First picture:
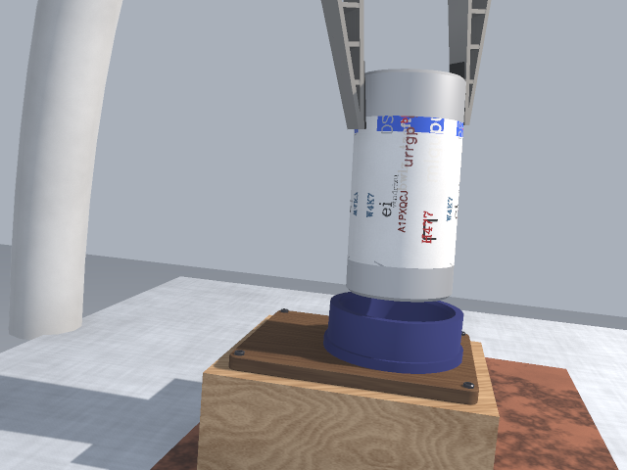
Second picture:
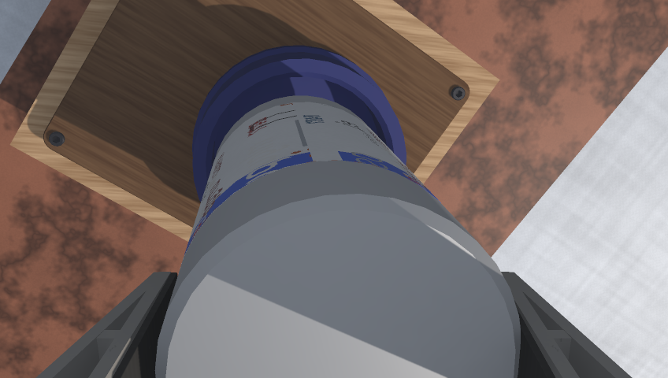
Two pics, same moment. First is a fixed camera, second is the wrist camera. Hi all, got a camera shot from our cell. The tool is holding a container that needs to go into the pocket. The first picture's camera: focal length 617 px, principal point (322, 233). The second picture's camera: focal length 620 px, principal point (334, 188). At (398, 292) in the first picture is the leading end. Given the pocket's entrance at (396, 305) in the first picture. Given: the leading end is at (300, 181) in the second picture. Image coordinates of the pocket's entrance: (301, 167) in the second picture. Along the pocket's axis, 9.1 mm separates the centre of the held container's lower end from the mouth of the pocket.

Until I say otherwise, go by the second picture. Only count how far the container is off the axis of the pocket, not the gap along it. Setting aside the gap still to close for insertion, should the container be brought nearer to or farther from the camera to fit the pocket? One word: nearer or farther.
nearer
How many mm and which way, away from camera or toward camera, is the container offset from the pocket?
2.4 mm away from the camera.
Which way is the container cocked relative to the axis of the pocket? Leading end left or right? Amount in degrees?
0°
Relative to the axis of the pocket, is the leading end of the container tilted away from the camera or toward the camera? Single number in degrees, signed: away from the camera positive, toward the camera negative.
3
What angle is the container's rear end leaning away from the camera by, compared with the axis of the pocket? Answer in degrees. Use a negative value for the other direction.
-3
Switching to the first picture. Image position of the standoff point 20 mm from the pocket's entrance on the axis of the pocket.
(399, 273)
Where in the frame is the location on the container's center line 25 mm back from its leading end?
(400, 250)
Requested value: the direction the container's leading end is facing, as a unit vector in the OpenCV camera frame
[-0.05, 1.00, 0.08]
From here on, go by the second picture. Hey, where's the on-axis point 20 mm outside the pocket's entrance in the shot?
(306, 183)
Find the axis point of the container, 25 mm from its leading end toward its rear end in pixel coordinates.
(305, 201)
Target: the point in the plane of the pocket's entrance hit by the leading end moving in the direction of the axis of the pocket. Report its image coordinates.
(298, 174)
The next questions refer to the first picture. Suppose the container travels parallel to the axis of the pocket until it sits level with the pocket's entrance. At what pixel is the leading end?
(396, 307)
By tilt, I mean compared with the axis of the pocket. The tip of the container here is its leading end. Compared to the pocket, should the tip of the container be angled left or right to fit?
Left.
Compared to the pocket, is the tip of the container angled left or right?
Right.
